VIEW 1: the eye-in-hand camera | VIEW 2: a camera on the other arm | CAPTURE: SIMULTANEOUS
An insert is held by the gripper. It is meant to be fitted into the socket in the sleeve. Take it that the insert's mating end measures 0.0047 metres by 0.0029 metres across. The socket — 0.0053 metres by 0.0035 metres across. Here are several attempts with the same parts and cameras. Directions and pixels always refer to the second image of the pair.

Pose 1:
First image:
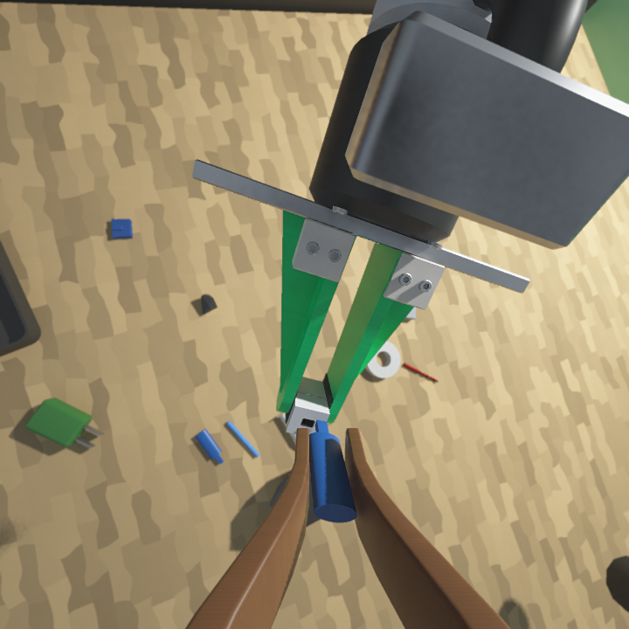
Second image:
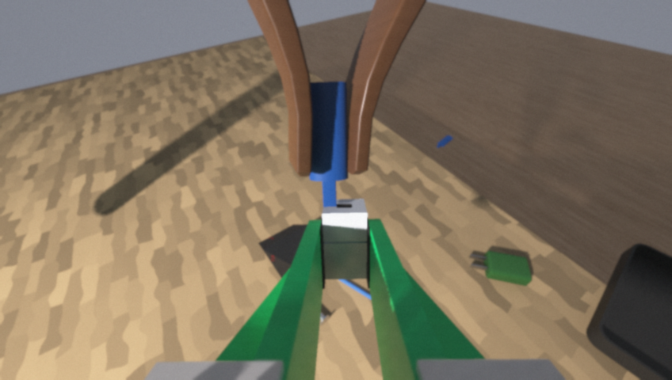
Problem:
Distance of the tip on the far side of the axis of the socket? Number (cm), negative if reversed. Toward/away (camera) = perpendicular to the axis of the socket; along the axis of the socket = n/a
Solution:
-0.21

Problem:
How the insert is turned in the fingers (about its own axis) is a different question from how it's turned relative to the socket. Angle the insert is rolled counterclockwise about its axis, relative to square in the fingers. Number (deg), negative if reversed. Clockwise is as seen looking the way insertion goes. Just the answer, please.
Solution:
-16

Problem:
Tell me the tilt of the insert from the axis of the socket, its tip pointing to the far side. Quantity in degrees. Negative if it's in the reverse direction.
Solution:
0

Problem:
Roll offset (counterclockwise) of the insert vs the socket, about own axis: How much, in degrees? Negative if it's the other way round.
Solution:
+2

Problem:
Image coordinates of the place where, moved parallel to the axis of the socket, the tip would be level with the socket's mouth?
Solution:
(330, 208)

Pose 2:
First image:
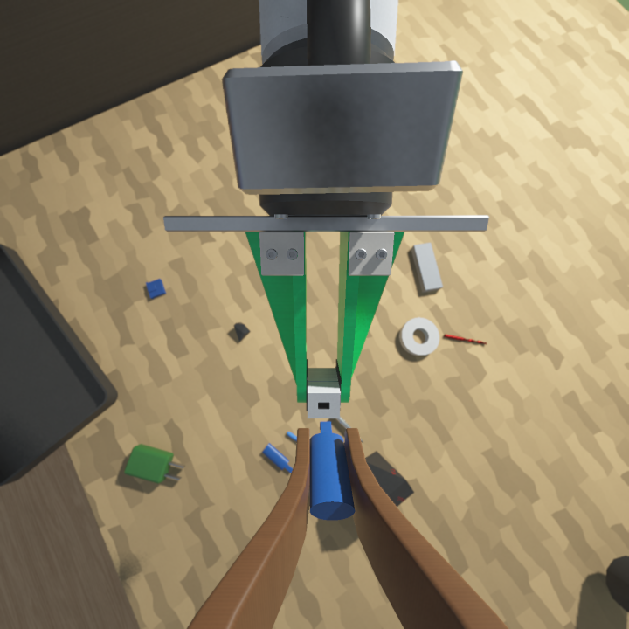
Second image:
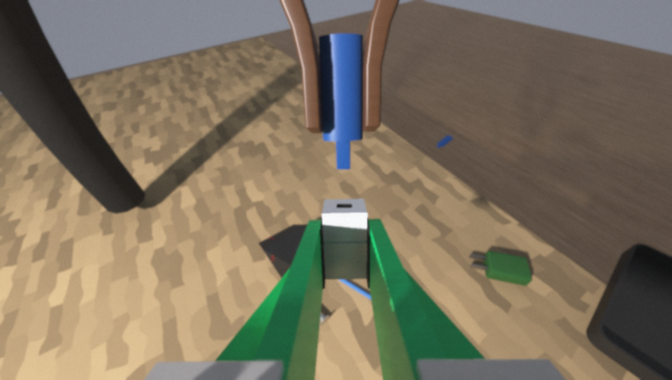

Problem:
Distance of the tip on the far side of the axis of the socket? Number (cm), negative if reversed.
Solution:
0.00

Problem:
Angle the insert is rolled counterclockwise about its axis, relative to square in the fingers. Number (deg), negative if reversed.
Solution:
0

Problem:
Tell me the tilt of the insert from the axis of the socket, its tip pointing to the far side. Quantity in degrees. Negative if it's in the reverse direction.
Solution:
0

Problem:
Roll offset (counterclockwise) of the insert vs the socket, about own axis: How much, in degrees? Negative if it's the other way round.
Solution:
0

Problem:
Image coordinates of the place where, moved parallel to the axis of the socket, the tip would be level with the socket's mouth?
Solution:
(344, 205)

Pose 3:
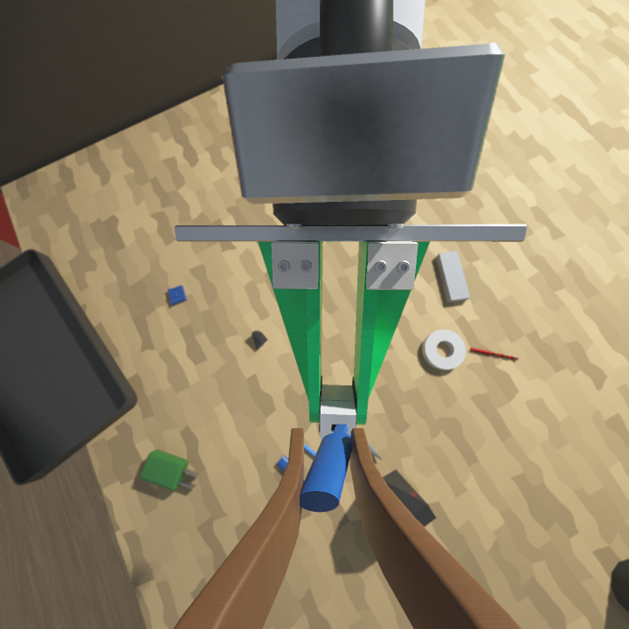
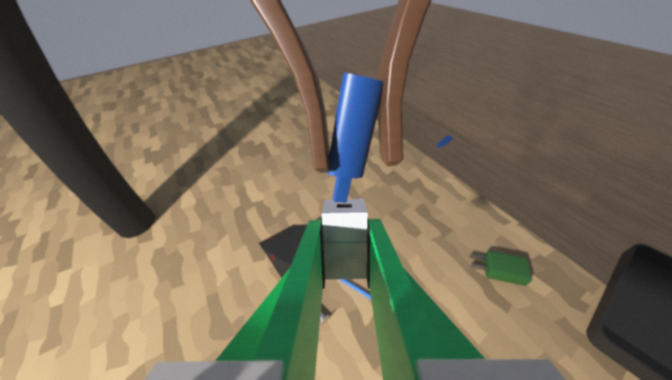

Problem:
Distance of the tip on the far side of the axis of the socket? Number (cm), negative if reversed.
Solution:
-0.26

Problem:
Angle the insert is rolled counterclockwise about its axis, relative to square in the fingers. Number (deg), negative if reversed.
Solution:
+17

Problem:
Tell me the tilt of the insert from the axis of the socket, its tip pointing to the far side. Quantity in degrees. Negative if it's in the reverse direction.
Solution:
+4

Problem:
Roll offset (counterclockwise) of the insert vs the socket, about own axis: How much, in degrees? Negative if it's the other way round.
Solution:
+17

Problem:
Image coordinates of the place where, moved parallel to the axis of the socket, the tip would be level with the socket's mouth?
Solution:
(339, 208)
